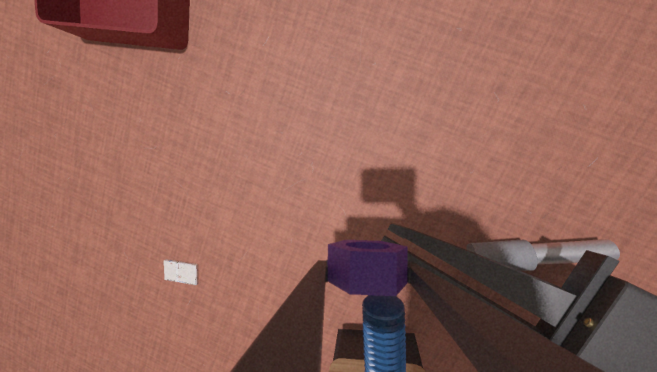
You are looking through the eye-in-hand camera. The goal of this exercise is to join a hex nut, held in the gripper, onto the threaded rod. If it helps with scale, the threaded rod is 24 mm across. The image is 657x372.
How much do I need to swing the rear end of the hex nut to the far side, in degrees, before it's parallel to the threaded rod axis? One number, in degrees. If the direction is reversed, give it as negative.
-14
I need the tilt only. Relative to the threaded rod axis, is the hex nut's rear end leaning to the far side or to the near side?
Far side
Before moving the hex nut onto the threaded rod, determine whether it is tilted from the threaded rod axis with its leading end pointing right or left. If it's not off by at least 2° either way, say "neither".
Left
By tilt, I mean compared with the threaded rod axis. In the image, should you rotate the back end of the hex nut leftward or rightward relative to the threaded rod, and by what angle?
Leftward, 3°
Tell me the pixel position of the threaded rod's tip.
[382, 303]
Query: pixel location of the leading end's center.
[367, 282]
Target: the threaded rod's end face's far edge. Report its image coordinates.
[381, 292]
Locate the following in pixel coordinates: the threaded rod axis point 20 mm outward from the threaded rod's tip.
[381, 270]
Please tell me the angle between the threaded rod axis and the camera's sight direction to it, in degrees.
55
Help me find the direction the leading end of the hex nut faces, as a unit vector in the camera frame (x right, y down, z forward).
[-0.03, 1.00, -0.08]
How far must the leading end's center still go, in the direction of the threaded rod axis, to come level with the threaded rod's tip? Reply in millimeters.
12.7 mm
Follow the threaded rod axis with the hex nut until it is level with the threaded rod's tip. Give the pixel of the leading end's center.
[367, 303]
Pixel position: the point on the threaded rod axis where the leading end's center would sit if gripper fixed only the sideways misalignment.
[382, 282]
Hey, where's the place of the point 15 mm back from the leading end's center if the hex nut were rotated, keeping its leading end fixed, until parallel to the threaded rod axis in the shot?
[365, 257]
